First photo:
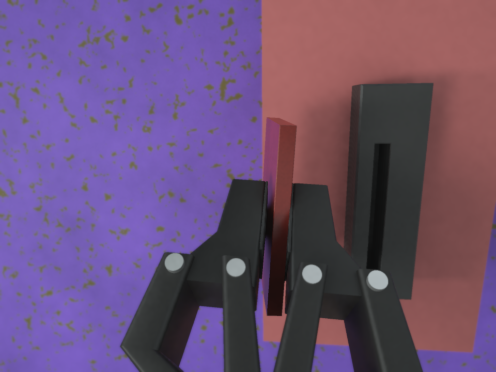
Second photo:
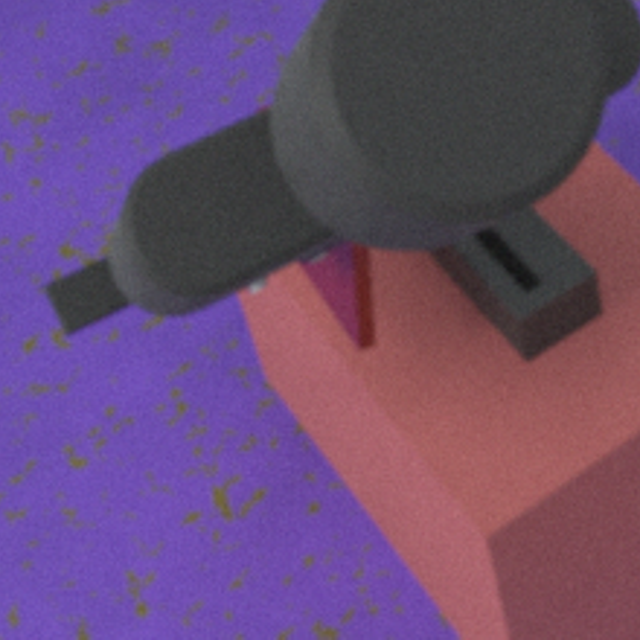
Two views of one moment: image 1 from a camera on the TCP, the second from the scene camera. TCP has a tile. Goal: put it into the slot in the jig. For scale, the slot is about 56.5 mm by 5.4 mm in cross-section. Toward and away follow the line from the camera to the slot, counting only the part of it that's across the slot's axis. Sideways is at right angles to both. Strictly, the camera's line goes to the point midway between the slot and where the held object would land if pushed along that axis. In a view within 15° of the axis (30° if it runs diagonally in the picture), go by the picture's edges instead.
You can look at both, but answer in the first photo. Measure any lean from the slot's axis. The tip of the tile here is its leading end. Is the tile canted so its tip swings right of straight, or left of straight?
Left
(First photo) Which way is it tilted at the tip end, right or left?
left
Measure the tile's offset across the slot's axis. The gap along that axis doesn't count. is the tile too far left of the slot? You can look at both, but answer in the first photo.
yes
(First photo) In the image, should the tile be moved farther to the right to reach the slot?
Yes
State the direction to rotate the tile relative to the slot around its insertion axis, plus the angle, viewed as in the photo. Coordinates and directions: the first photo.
counterclockwise, 4°
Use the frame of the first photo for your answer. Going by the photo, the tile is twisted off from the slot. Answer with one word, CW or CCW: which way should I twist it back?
CCW
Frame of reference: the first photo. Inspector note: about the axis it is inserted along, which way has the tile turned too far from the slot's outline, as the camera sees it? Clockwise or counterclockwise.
clockwise
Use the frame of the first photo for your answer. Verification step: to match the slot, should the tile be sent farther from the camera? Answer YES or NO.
YES
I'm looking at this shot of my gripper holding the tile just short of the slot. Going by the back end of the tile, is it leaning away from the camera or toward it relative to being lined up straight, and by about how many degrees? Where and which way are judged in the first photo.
Away from the camera, 3°
